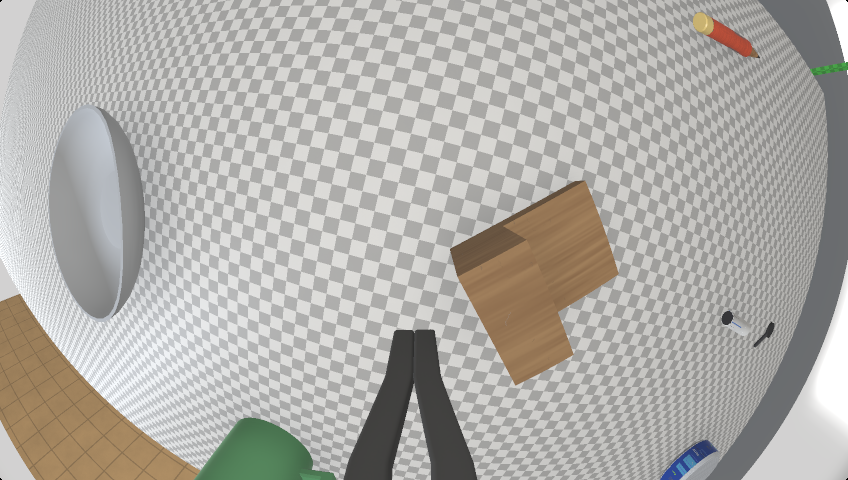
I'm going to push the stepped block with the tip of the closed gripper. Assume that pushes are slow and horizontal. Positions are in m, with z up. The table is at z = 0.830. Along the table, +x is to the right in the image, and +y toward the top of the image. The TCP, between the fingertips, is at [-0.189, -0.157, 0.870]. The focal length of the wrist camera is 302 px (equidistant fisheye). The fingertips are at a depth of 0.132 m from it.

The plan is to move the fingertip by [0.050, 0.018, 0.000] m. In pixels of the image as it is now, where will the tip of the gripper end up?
[526, 297]

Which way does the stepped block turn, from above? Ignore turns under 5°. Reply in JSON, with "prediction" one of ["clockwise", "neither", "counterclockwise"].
{"prediction": "neither"}
